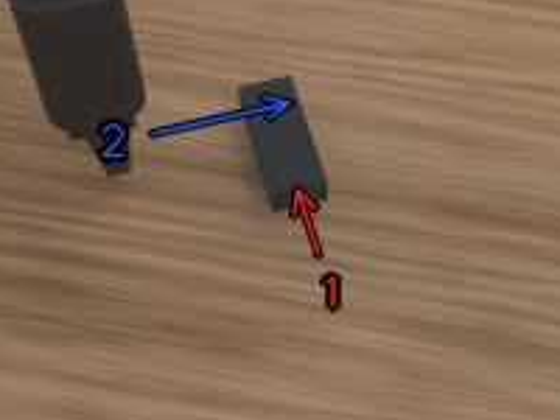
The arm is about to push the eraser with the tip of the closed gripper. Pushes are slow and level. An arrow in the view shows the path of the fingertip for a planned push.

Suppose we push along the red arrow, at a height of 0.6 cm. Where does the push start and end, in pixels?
From [318, 254] to [297, 190]

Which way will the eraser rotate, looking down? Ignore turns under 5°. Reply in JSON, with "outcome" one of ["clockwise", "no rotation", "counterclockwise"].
{"outcome": "no rotation"}
